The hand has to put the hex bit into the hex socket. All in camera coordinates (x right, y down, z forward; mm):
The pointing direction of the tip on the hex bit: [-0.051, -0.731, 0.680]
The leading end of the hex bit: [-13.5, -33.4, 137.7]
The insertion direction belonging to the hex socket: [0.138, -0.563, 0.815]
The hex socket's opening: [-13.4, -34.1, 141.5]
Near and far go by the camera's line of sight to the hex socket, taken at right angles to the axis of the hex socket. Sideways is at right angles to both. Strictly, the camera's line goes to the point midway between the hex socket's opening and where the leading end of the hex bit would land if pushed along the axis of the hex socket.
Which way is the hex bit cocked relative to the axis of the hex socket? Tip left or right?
Left

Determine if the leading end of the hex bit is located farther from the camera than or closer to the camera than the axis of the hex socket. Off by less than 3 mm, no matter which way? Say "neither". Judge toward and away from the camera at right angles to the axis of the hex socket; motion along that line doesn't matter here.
neither

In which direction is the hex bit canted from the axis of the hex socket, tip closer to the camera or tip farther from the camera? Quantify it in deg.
Closer, 5 degrees
